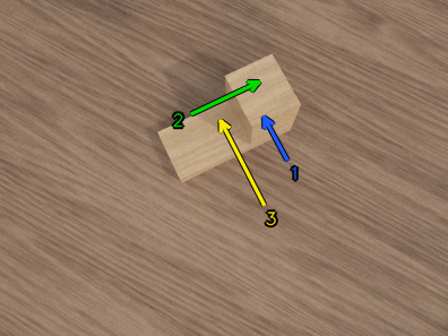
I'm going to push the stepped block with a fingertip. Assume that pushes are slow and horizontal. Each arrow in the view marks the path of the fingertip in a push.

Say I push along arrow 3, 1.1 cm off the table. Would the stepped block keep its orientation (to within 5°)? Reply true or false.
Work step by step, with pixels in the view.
The push goes from [264, 204] to [220, 121].
In the view, it goes mostly up.
The center of mass is at [244, 115]. Projected to the push's height, it's at [244, 120].
The push's line passes left of the center of mass.
Pushing up, left of the center of mass, turns it clockwise.
Answer: false
